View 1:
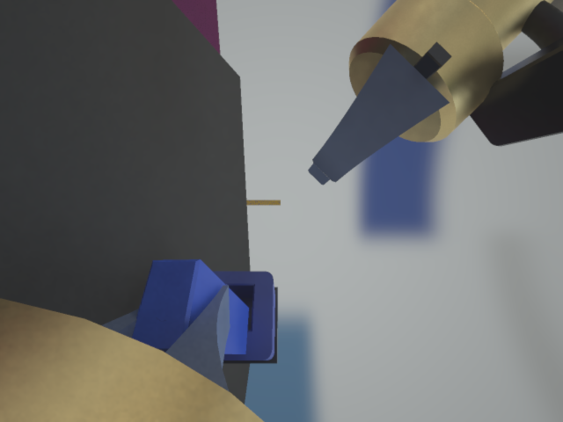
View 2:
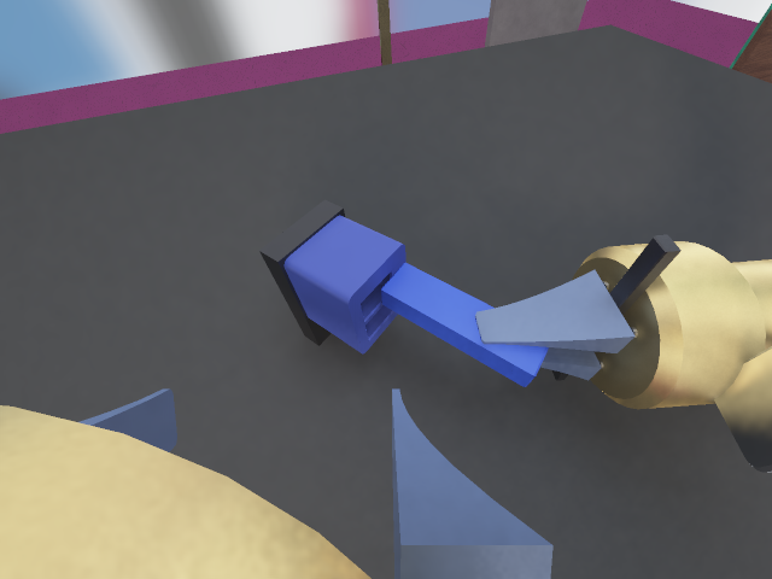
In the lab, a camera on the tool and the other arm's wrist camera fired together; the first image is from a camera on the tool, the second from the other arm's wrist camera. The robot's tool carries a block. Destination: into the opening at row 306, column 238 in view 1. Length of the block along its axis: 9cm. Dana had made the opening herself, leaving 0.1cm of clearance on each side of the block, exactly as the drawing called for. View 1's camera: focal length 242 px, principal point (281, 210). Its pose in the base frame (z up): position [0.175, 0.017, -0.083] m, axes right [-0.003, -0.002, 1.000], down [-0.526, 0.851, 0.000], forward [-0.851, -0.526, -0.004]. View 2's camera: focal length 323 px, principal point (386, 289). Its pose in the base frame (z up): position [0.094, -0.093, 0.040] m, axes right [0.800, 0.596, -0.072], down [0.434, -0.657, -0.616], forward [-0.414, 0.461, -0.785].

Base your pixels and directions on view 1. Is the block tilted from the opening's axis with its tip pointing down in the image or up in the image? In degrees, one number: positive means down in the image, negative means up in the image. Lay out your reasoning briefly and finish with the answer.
Tip at (235, 330)
50 mm back along its center line: (209, 319)
If it were straight, that would be at (215, 317)
The difference has a component of 1.9 px down in the image
At about 2.61 px/mm, that's 1.9 / 2.61 = 0.7 mm
Its rear end leans asin(0.7 / 50) = 1° that way, so its tip points up in the image
So: -1

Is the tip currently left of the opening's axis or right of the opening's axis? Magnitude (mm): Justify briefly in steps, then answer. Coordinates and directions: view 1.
Tip at (235, 330), opening at (238, 306)
Gap along the axis ≈ 0.6 mm
Pushed straight in, it lands at (235, 330)
Its miss has a component of 1.0 px left
Scale that way ≈ 1.63 px/mm
Offset = 1.0 / 1.63 = 0.6 mm
So: Left, 0.6 mm

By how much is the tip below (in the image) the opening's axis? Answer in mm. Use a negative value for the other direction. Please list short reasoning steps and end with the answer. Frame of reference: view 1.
Tip at (235, 330), opening at (238, 306)
Gap along the axis ≈ 0.6 mm
Pushed straight in, it lands at (235, 330)
Its miss has a component of 24.0 px down in the image
Scale that way ≈ 1.77 px/mm
Offset = 24.0 / 1.77 = 13.6 mm
So: 13.6

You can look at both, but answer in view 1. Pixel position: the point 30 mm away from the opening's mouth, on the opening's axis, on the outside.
(229, 295)

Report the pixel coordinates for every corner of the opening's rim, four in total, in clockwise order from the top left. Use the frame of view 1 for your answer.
(227, 285), (253, 285), (250, 330), (222, 329)

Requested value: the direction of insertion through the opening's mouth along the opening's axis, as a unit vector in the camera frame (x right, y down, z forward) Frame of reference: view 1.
[0.00, 0.53, 0.85]

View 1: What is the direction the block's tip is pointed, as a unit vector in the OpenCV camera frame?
[0.05, 0.51, 0.86]

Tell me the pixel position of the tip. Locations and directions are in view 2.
(392, 282)

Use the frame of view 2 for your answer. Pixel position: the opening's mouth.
(378, 296)

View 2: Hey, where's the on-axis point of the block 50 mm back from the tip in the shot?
(467, 323)

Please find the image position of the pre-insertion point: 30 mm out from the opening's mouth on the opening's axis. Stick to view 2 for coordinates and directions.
(421, 321)

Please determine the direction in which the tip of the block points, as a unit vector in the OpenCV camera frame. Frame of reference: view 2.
[-0.81, -0.45, 0.37]

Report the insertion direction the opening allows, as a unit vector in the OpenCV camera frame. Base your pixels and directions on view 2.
[-0.80, -0.43, 0.41]

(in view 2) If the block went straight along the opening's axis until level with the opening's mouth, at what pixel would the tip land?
(391, 282)

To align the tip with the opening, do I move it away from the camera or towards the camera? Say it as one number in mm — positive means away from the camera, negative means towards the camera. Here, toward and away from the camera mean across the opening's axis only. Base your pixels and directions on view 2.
-7.4

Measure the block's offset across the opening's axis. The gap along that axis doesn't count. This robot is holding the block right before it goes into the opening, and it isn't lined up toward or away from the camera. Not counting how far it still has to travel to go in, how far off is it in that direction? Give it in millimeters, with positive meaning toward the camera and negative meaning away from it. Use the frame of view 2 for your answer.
-7.4 mm
